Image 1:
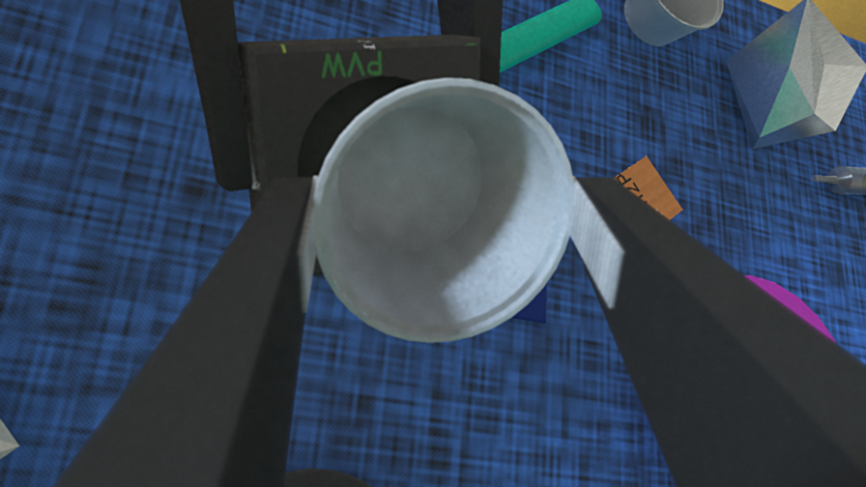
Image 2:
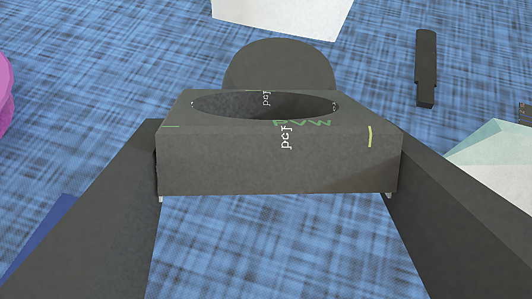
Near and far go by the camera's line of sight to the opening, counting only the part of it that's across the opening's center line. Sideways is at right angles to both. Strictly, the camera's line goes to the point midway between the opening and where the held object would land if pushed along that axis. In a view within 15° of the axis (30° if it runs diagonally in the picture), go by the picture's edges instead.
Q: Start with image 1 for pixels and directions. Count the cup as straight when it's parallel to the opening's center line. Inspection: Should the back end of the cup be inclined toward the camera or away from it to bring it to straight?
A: The back end should be inclined 8° away from the camera.
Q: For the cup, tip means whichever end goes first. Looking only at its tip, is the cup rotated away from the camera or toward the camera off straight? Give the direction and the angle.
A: Away from the camera, 8°
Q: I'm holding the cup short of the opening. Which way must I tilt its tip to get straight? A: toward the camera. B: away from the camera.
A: A
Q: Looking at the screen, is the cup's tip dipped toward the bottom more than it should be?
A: No
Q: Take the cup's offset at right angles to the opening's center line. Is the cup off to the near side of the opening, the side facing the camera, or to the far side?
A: near
